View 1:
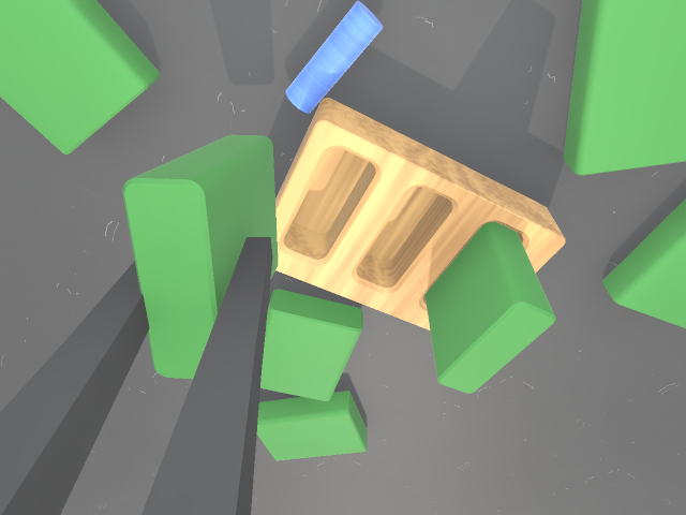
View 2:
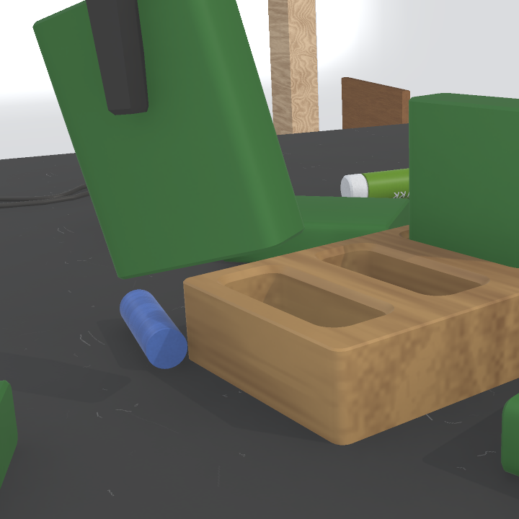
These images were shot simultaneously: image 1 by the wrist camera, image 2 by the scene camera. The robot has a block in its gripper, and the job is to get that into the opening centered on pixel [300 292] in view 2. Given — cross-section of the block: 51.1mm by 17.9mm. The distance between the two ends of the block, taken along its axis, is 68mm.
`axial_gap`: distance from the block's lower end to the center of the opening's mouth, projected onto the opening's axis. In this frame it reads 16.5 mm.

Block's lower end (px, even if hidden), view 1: (252, 206)
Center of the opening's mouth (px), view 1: (326, 211)
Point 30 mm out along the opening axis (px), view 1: (320, 256)
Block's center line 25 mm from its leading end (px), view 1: (231, 228)
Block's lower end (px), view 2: (209, 256)
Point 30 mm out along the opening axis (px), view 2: (296, 186)
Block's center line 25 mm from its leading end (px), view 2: (178, 161)
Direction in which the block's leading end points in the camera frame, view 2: [0.29, 0.94, 0.17]
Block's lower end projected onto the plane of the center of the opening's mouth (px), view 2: (213, 317)
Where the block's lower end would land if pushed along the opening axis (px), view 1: (260, 184)
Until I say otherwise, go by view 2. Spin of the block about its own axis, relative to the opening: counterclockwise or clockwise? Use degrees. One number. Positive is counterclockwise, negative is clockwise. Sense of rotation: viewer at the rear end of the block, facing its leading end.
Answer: 26
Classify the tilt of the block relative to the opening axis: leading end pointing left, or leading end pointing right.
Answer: Right
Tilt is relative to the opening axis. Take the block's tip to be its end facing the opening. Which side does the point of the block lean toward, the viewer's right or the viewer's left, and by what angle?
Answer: The viewer's right, 14°
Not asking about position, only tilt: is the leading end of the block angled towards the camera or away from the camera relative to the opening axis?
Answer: Towards
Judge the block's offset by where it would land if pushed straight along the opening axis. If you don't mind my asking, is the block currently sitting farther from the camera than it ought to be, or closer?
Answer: closer
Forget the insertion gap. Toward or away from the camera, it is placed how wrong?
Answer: Too much toward the camera
